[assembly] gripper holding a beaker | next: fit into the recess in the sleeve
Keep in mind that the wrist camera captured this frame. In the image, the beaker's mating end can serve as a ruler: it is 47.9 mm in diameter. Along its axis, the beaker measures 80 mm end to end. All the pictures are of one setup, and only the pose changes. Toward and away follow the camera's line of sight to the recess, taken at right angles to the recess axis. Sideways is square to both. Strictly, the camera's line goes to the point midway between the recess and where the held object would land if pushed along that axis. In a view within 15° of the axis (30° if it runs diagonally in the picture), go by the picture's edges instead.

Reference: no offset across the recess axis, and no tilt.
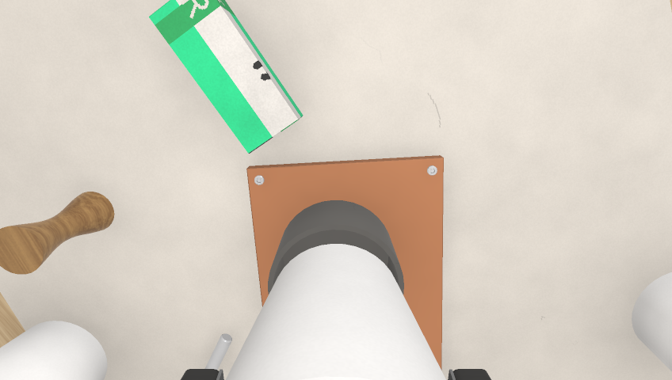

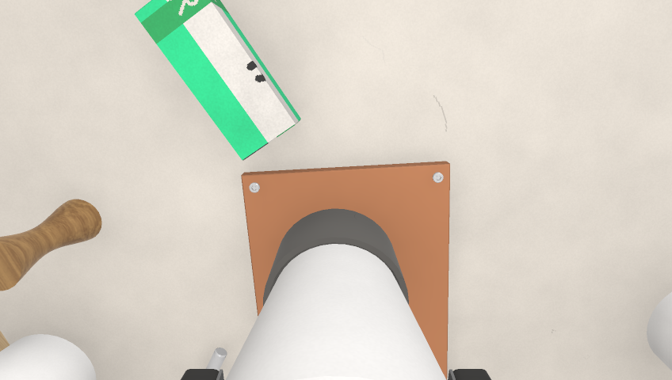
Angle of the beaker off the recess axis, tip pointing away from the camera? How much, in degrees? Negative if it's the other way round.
0
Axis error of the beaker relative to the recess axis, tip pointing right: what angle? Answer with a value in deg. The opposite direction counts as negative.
0
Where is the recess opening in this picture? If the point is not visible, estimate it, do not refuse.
x=335, y=305
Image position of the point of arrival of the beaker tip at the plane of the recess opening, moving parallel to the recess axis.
x=336, y=303

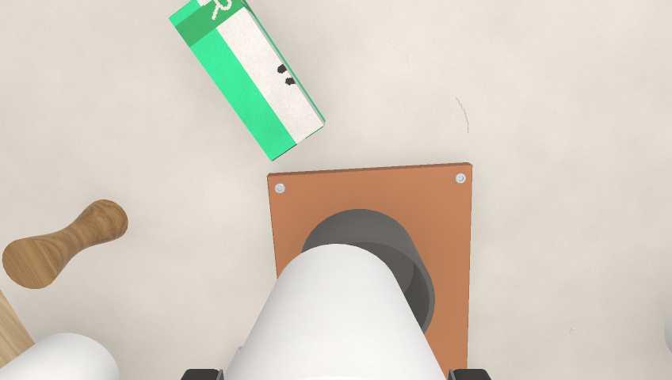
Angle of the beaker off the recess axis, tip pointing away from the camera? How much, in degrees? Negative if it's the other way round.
0
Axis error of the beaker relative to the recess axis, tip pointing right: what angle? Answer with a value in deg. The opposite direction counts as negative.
0
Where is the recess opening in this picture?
x=363, y=303
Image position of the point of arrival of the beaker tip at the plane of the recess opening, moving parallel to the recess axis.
x=336, y=299

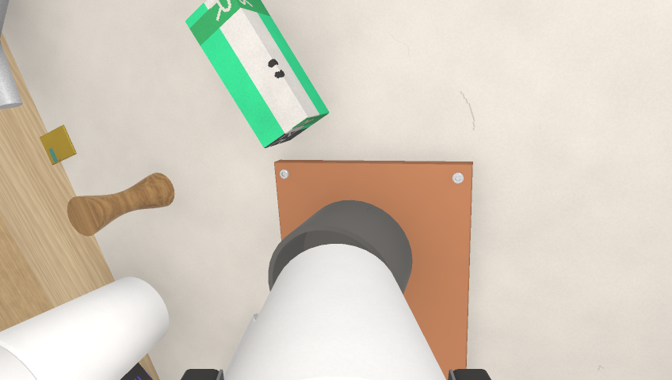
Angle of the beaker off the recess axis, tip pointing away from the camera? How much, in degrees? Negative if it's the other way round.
11
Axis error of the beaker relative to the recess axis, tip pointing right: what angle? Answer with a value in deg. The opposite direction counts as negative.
-16
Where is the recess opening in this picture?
x=329, y=290
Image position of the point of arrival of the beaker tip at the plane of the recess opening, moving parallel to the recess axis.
x=342, y=293

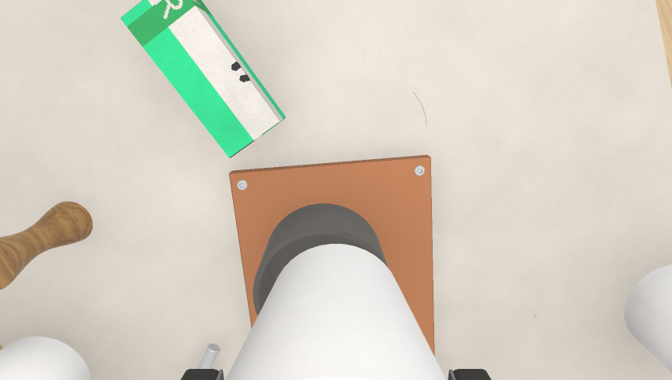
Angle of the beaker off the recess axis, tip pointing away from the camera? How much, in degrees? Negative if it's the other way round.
0
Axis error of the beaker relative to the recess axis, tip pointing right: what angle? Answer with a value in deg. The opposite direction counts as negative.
2
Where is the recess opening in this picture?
x=323, y=295
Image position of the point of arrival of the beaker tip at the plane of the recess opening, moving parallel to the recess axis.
x=335, y=295
